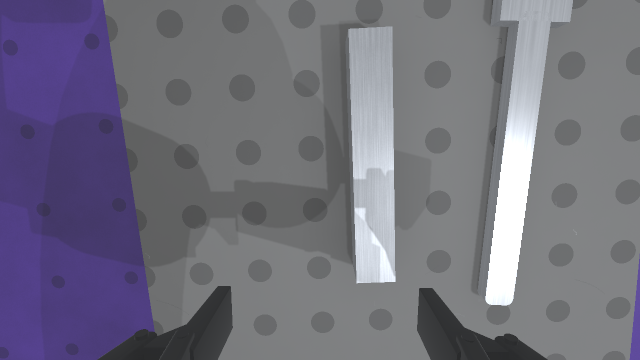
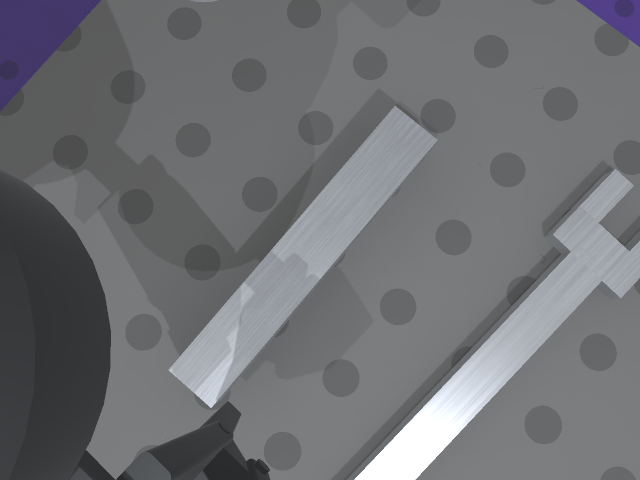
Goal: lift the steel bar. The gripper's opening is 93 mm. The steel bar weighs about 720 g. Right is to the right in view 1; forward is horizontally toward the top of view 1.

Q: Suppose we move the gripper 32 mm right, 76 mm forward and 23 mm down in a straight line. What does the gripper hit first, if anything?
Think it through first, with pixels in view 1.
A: Path of the gripper's tip: (324, 308) to (384, 152)
Height above the table: 62 mm to 39 mm
Nothing is in the way.
Answer: Nothing
